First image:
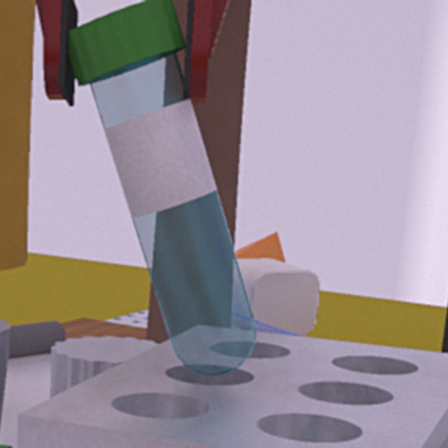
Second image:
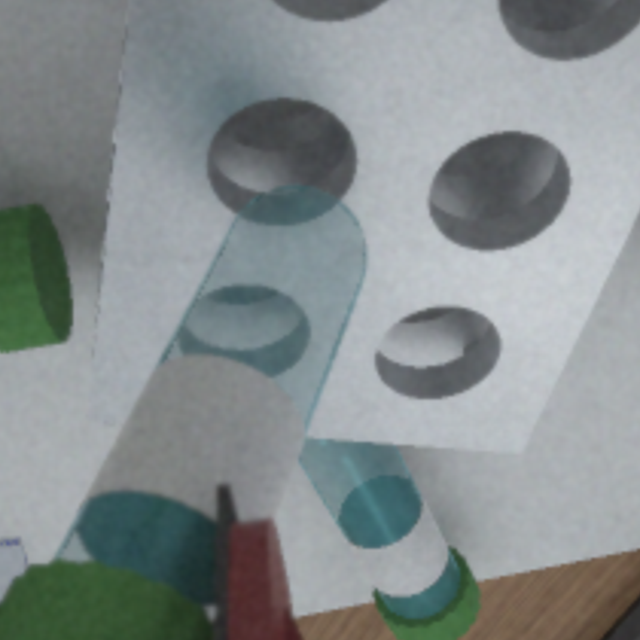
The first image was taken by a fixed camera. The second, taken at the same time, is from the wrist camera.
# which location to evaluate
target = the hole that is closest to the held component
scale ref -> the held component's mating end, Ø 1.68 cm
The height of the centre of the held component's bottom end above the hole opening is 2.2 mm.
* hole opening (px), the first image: [209, 374]
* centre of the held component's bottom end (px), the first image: [225, 372]
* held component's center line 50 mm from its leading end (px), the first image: [148, 122]
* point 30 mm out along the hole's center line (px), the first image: [220, 225]
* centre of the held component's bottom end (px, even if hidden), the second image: [315, 215]
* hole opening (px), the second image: [282, 164]
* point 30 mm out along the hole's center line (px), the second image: [302, 333]
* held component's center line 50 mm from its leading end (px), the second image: [168, 538]
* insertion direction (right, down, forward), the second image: [-0.11, -0.69, 0.71]
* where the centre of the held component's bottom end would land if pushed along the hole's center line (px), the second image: [313, 205]
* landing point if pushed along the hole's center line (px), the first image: [224, 383]
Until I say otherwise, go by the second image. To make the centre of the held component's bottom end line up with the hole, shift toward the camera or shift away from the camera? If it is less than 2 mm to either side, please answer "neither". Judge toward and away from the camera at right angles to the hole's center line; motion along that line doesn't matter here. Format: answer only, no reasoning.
toward
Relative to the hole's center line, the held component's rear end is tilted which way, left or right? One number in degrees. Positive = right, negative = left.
-21
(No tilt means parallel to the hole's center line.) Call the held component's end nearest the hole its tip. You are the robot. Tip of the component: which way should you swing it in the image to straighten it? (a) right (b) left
b
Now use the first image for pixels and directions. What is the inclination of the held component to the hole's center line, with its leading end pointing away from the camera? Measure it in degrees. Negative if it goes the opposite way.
-1
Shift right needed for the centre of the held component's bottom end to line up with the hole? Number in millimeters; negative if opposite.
-3.1
